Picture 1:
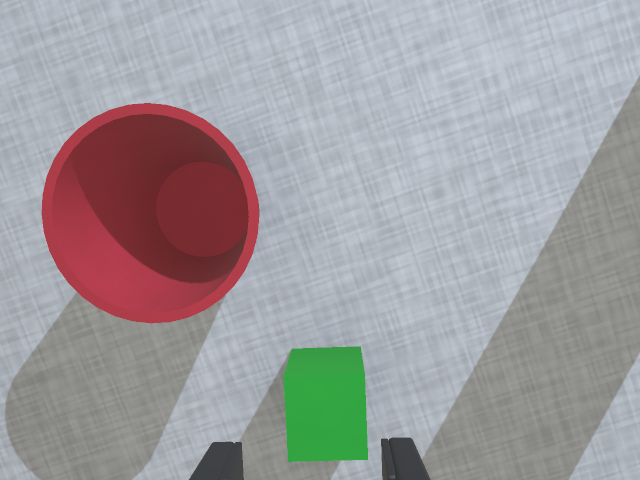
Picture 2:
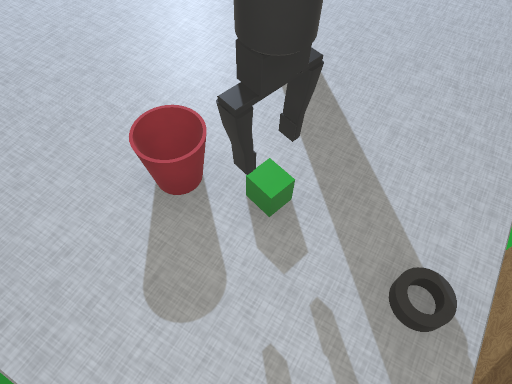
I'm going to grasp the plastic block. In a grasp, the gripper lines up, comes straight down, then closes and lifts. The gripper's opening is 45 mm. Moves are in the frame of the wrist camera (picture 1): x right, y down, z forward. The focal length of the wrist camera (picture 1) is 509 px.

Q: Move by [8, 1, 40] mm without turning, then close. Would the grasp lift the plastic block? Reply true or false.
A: false

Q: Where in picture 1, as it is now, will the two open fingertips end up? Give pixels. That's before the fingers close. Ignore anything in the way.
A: [279, 426] and [390, 423]

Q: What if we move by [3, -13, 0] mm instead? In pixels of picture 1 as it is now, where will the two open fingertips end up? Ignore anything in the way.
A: [253, 427] and [391, 424]

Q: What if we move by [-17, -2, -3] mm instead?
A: [188, 467] and [328, 463]

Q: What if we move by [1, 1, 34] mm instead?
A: [260, 432] and [374, 429]

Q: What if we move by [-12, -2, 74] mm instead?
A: [241, 392] and [336, 390]

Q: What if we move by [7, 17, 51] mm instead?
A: [278, 455] and [384, 453]

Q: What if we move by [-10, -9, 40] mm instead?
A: [233, 402] and [344, 399]
